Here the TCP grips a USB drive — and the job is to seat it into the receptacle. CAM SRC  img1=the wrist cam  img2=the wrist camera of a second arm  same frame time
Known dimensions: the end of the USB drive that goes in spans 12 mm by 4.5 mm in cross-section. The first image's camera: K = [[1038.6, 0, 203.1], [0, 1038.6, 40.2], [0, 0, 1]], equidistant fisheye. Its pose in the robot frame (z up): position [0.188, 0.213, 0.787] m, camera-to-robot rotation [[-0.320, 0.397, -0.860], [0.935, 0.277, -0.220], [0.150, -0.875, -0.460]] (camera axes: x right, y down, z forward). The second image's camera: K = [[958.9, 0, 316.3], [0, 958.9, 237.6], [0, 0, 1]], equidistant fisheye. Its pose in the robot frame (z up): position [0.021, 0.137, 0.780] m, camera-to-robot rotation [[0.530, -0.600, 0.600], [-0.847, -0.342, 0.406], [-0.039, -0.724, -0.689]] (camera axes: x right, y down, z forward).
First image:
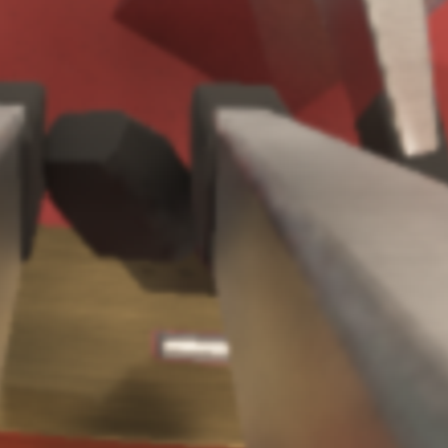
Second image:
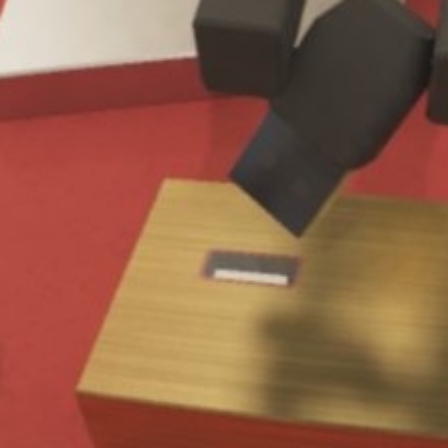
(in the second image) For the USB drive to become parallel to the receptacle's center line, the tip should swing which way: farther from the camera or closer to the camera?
farther

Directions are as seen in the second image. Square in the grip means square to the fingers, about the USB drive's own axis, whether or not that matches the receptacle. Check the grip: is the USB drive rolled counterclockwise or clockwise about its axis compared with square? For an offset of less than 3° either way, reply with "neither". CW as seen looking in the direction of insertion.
clockwise

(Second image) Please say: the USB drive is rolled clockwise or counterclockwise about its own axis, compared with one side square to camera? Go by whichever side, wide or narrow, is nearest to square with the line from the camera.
clockwise

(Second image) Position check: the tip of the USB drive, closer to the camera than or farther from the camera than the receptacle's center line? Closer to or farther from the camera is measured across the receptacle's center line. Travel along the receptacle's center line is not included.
closer

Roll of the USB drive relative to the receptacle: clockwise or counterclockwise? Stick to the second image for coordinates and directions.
clockwise

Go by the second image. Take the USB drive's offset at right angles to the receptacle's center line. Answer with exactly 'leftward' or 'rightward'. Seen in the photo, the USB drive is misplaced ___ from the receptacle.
rightward

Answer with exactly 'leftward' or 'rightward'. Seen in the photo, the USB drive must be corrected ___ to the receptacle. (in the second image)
leftward
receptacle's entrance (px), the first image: [202, 347]
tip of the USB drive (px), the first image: [189, 280]
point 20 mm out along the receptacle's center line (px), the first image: [227, 231]
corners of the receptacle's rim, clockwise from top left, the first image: [155, 331], [246, 337], [249, 363], [156, 357]
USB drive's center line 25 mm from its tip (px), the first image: [101, 161]
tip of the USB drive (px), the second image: [269, 203]
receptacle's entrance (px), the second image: [251, 267]
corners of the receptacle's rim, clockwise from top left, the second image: [211, 251], [300, 259], [293, 285], [202, 276]
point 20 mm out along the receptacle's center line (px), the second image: [237, 148]
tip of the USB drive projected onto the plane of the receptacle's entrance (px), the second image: [275, 270]
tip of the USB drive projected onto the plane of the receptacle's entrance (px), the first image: [177, 345]

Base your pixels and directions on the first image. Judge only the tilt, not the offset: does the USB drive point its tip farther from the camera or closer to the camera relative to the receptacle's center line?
farther
